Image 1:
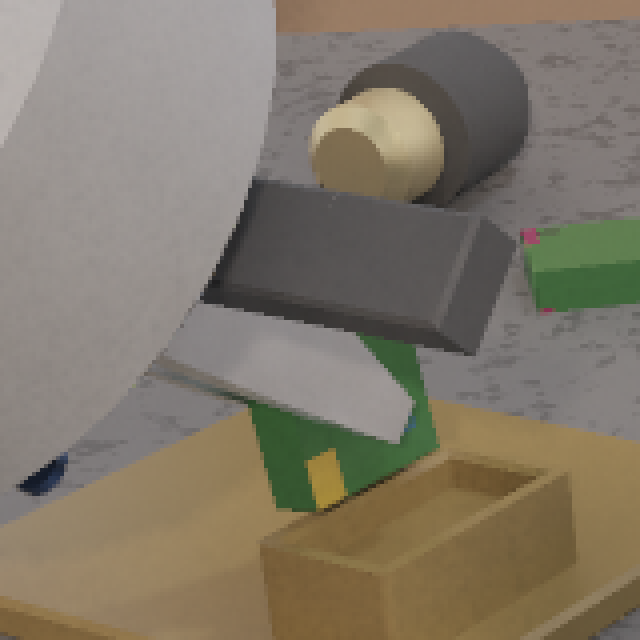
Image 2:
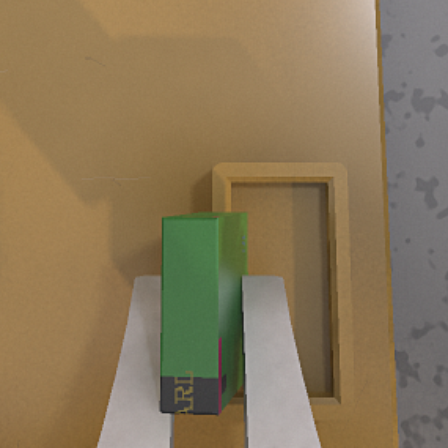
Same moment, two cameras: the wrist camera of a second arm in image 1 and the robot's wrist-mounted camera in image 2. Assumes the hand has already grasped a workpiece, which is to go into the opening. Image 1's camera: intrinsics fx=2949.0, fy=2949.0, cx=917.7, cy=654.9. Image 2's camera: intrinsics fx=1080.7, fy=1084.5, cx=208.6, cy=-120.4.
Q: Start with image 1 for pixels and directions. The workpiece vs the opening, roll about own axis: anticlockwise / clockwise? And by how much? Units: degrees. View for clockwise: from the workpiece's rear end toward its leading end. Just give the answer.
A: 0.0 degrees

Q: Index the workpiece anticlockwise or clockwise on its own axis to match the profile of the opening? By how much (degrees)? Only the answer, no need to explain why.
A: 0.0 degrees

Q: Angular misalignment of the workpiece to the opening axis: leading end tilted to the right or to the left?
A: Right

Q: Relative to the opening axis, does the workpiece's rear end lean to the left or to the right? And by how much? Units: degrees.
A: 6.5 degrees left

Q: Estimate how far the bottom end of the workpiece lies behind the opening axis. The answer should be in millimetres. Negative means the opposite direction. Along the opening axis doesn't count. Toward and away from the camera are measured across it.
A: 4.5

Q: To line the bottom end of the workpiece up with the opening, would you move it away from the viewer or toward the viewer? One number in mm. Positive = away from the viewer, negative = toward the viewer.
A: -4.5

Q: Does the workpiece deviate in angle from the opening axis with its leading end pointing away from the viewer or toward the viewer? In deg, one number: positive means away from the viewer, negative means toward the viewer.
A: -6.6

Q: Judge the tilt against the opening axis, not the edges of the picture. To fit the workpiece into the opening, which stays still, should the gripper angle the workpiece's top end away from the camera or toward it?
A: Angle the top end 6.6 degrees toward the camera.

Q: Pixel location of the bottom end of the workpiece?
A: [359, 479]

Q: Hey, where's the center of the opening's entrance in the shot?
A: [417, 504]

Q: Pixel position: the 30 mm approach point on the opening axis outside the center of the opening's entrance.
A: [379, 209]

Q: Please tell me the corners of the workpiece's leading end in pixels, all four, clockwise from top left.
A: [276, 511], [398, 448], [440, 449], [319, 513]

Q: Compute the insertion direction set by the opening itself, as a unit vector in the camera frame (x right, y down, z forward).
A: [0.04, 0.89, 0.45]

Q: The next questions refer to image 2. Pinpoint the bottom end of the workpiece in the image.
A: [224, 292]

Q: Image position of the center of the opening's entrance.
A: [281, 287]

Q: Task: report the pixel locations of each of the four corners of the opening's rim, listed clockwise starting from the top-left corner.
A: [231, 182], [328, 182], [334, 398], [232, 398]

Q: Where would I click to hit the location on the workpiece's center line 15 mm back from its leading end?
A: [202, 305]

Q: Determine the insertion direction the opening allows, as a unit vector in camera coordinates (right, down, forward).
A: [0.00, 0.27, 0.96]

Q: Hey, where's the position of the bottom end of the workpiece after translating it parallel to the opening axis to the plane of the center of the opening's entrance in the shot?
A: [224, 290]

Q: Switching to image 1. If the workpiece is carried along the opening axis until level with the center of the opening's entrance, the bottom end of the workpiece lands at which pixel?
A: [361, 493]

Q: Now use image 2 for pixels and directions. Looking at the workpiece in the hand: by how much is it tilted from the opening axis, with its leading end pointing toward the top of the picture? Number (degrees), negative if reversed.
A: -0.2
